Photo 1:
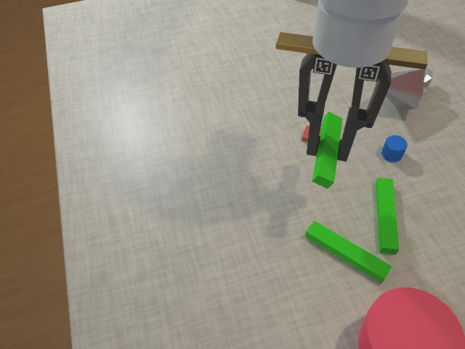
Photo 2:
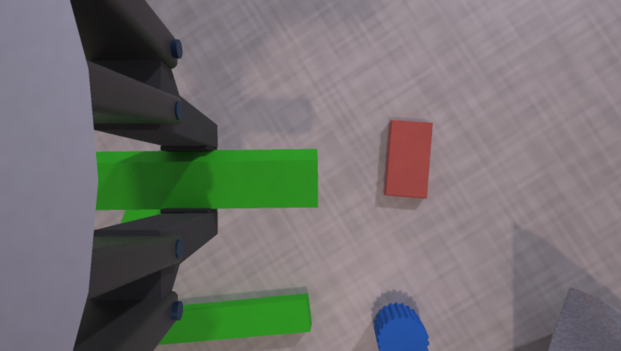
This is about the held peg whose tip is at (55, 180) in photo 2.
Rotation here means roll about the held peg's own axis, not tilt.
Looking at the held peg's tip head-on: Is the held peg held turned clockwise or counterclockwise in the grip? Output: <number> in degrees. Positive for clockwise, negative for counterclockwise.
23
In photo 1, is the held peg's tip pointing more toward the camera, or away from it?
Toward
